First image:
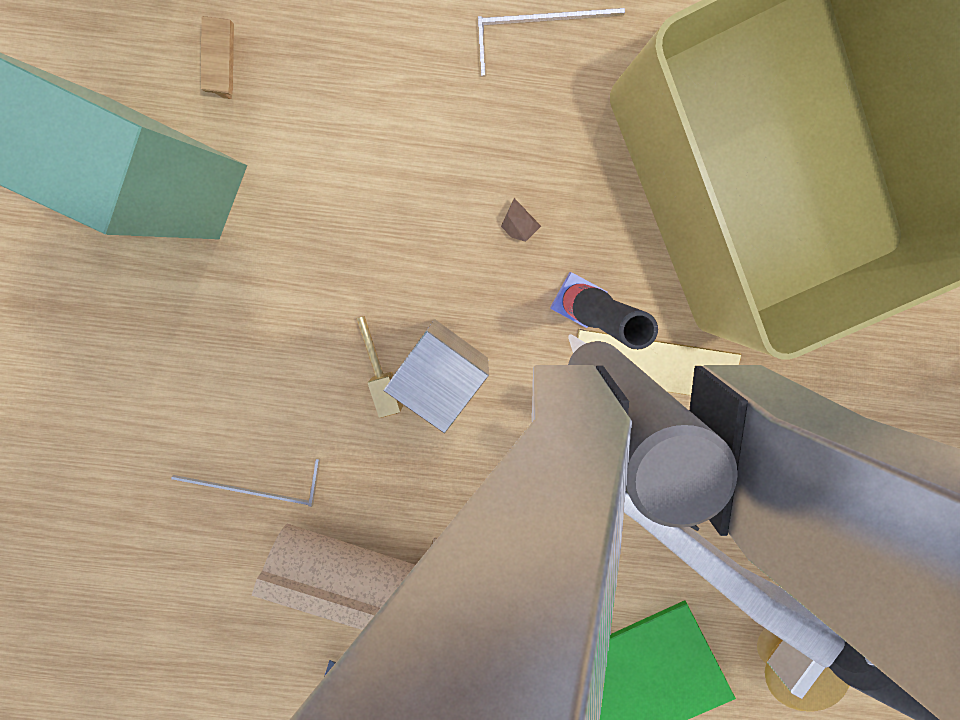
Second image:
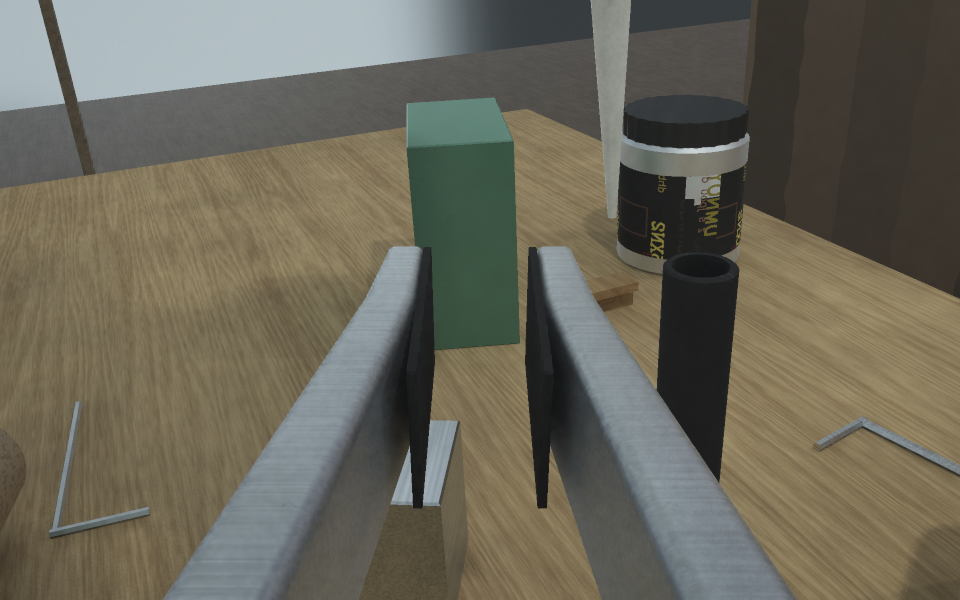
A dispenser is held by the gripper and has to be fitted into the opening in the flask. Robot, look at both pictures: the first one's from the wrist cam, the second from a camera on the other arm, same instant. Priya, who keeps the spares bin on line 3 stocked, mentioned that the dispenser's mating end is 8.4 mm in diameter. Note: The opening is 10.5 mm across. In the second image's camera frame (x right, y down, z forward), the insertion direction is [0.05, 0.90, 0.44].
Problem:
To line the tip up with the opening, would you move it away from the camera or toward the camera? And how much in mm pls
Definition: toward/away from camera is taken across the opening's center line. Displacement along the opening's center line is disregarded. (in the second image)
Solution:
Toward, 16.6 mm
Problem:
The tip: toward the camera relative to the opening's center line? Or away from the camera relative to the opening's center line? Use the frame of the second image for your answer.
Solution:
Away
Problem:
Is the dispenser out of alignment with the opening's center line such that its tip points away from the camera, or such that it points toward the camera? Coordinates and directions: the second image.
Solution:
Toward
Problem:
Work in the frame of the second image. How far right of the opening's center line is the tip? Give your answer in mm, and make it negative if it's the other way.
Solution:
-17.1
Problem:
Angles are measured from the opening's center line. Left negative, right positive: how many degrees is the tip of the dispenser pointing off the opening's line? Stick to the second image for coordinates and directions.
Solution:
2°
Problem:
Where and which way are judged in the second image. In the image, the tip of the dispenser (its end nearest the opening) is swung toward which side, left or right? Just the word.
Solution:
right
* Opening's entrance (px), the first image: (638, 330)
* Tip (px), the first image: (570, 336)
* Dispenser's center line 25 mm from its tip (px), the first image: (581, 350)
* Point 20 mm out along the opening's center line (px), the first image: (657, 340)
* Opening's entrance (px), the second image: (700, 265)
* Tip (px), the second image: (612, 216)
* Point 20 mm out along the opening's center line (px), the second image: (708, 159)
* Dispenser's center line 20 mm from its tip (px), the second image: (611, 118)
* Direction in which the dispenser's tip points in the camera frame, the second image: [0.07, 0.91, 0.40]
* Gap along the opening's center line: 2.8 mm
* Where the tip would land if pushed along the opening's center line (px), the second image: (611, 230)
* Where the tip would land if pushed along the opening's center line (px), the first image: (569, 335)
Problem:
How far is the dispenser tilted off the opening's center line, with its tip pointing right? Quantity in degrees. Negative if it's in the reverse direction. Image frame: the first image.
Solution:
+2
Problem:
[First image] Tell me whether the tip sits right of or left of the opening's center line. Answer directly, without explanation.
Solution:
Left
